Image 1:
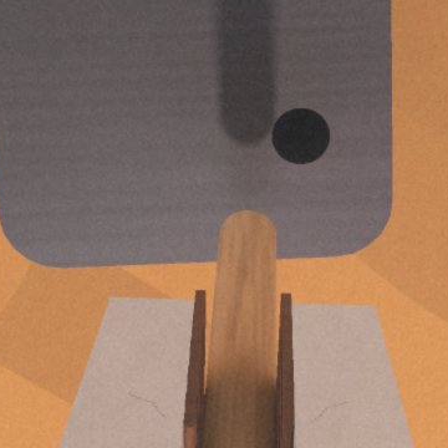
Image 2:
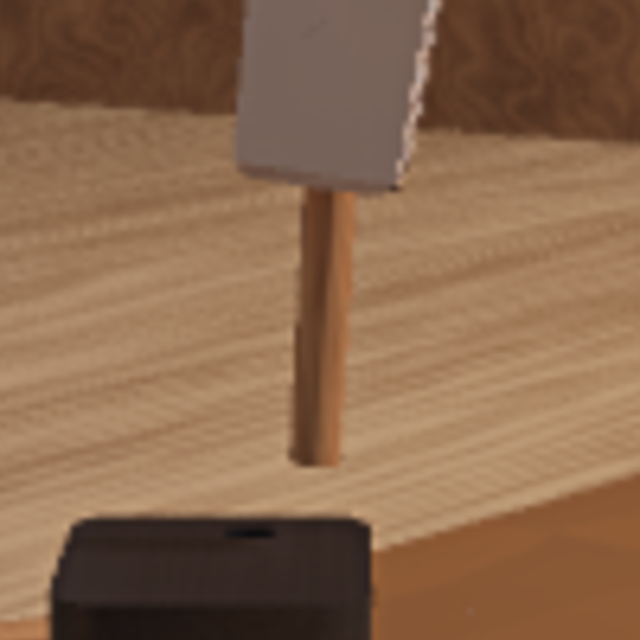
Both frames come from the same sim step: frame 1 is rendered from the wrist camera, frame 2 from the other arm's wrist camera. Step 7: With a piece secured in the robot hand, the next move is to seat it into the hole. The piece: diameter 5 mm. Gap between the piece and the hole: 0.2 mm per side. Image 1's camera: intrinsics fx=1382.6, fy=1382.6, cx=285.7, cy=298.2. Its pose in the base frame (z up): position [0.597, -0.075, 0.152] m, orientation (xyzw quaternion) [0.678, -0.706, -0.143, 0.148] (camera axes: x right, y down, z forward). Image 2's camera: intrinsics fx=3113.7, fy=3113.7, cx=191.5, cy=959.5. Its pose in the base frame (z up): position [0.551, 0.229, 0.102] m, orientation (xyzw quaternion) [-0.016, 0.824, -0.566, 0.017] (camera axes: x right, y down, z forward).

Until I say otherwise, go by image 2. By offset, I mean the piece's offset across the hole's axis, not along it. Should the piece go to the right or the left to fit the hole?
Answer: It should go to the left.
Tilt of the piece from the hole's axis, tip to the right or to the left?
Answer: Left
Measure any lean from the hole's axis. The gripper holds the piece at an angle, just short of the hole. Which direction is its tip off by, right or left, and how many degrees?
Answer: Left, 3 degrees
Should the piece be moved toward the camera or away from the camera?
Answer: away from the camera
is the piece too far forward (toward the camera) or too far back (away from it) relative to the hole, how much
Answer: too far forward, 5.2 mm
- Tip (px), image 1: (247, 236)
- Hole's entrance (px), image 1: (300, 136)
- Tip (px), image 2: (314, 462)
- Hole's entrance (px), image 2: (250, 532)
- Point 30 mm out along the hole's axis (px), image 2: (248, 226)
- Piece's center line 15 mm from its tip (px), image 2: (323, 306)
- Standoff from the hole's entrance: 8.2 mm
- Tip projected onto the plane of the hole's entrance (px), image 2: (314, 544)
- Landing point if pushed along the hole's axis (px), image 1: (248, 205)
